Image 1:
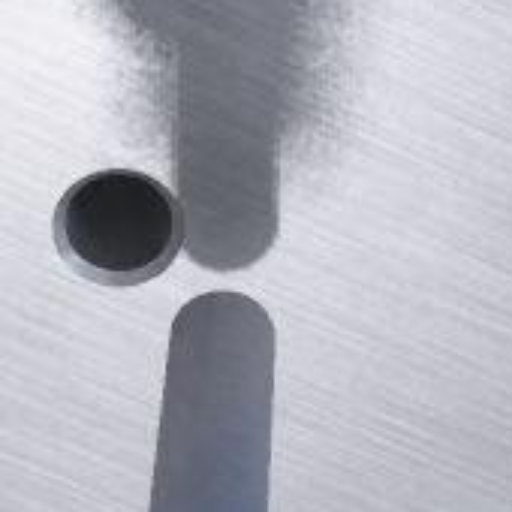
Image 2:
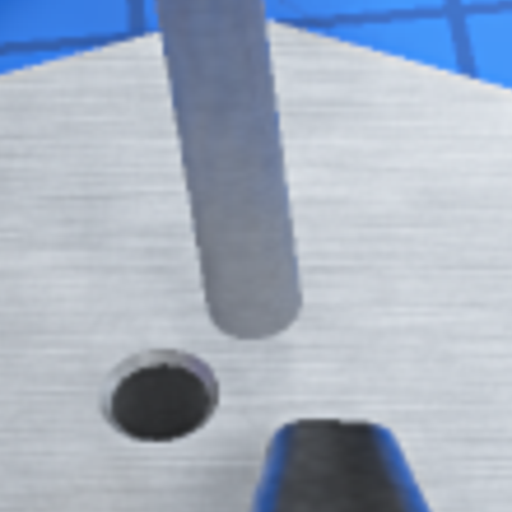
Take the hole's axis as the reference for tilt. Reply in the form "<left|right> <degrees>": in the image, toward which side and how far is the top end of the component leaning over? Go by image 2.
left 3
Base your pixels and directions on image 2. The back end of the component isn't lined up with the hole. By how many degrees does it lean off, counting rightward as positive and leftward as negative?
-3°
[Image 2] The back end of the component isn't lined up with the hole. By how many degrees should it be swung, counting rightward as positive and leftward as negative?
+3°
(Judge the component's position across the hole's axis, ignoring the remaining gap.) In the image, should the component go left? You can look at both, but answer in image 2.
Yes
